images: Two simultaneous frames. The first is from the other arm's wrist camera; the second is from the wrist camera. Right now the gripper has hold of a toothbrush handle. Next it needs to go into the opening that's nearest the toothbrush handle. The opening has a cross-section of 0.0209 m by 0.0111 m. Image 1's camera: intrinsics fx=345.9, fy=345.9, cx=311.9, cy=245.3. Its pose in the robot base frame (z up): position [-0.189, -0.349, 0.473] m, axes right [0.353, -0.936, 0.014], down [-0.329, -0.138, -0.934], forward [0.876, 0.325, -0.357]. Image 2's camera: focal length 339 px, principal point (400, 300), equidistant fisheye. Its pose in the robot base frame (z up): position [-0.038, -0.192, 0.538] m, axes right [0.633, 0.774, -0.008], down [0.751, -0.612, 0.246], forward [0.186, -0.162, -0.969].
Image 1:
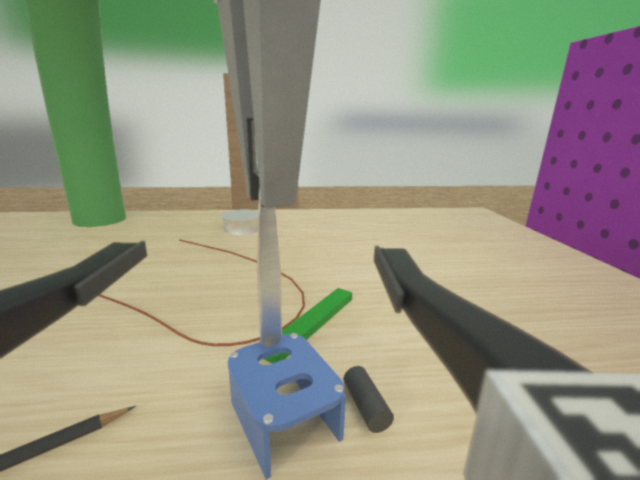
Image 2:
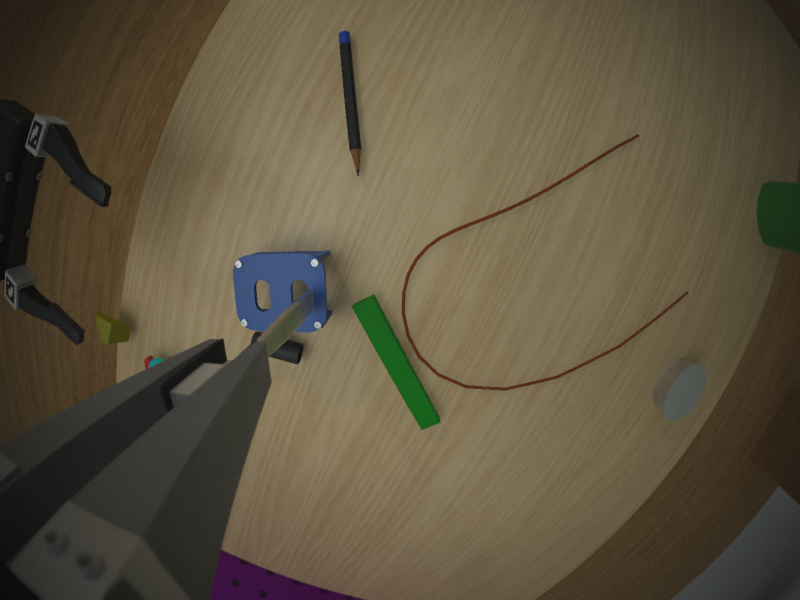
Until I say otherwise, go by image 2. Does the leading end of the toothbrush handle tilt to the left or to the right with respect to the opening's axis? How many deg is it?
0°
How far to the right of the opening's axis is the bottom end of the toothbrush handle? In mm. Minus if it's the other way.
8.4
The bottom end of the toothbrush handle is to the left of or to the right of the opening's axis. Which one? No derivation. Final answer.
Right
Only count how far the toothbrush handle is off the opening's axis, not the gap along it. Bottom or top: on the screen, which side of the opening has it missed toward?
bottom
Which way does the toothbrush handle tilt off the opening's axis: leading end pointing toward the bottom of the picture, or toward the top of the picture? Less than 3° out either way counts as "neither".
neither
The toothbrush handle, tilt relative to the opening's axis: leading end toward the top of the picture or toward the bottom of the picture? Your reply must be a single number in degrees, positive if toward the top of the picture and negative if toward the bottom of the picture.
0
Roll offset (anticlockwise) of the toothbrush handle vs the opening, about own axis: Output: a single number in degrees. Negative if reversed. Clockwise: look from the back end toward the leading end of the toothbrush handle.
0
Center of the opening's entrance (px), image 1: (274, 355)
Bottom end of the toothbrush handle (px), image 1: (271, 345)
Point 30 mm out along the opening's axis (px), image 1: (273, 311)
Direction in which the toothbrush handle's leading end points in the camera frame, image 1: [-0.01, 0.93, 0.36]
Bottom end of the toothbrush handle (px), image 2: (311, 299)
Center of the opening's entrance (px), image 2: (299, 296)
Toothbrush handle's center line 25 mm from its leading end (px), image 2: (300, 310)
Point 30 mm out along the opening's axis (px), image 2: (283, 309)
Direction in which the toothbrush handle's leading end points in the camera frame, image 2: [0.01, -0.25, 0.97]
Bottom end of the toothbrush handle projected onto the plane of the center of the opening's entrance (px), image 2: (312, 298)
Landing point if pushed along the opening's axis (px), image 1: (271, 347)
